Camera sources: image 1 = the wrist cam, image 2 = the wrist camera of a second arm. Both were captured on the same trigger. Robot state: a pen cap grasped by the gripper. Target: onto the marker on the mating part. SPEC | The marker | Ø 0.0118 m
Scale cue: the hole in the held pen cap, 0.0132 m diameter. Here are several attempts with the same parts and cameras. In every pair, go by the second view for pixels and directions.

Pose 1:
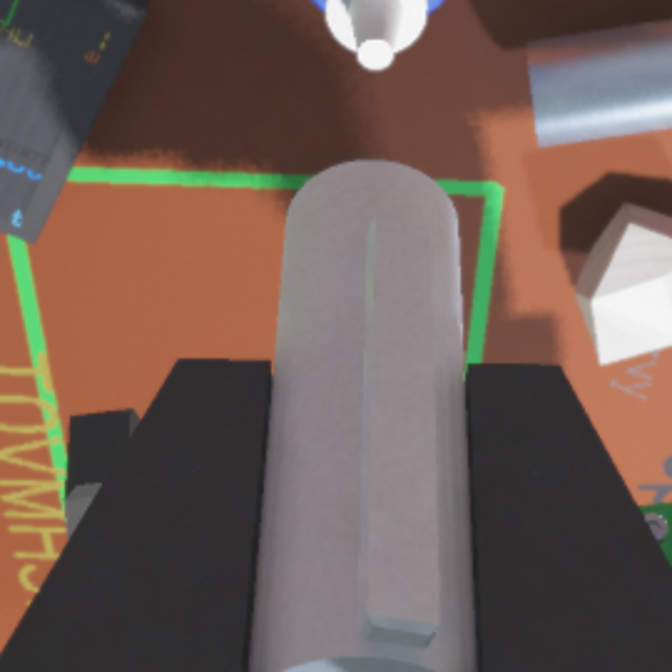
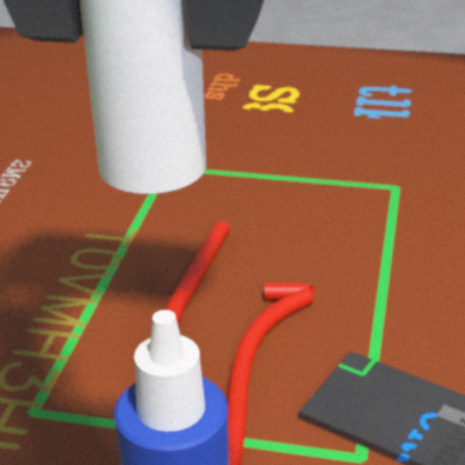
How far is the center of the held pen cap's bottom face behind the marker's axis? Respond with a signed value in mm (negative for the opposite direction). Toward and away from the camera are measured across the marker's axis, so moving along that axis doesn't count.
0
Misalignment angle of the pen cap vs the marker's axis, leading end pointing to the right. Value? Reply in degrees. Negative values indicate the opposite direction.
0
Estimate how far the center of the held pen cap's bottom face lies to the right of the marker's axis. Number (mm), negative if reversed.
0
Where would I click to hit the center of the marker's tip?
(164, 317)

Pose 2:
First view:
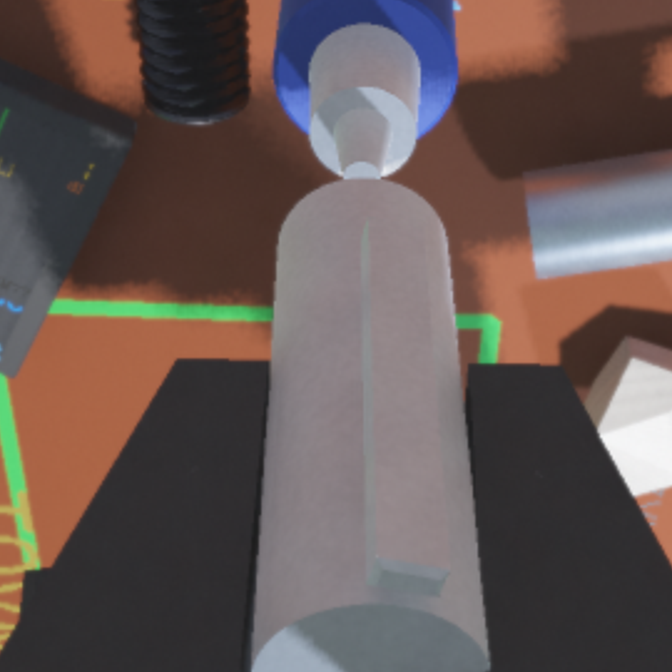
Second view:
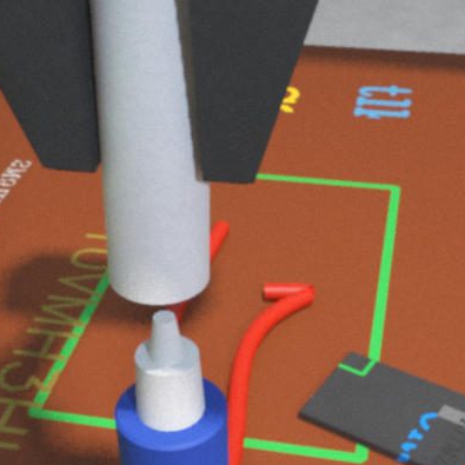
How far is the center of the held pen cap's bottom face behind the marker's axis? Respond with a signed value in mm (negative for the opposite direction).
-2
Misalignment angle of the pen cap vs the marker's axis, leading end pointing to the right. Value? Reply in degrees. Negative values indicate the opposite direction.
-2
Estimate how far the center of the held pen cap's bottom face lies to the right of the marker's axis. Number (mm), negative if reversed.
0
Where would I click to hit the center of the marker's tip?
(164, 317)

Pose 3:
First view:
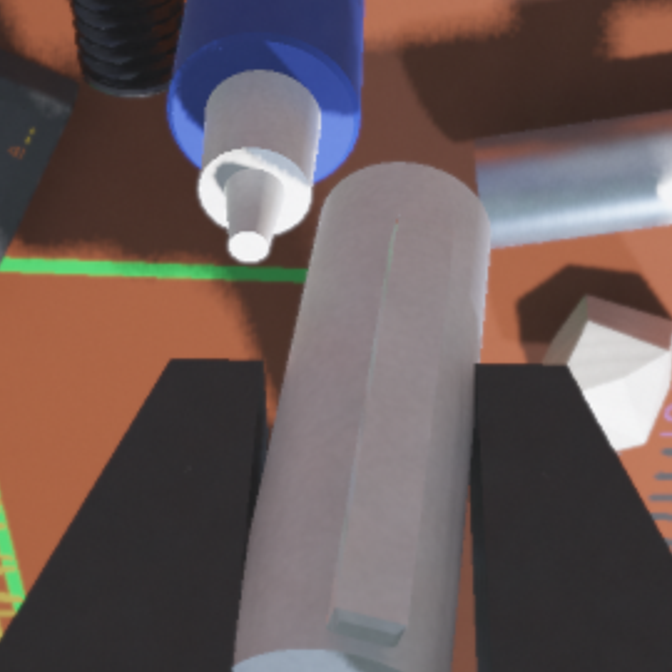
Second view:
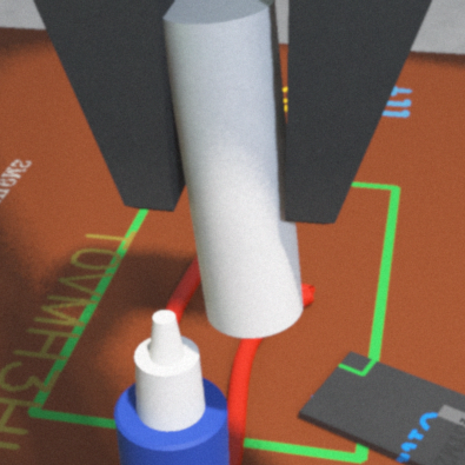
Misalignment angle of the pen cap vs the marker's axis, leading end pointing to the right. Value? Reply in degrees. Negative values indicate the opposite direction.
6
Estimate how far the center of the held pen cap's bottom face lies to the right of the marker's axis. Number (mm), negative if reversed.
15
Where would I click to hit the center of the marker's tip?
(164, 317)
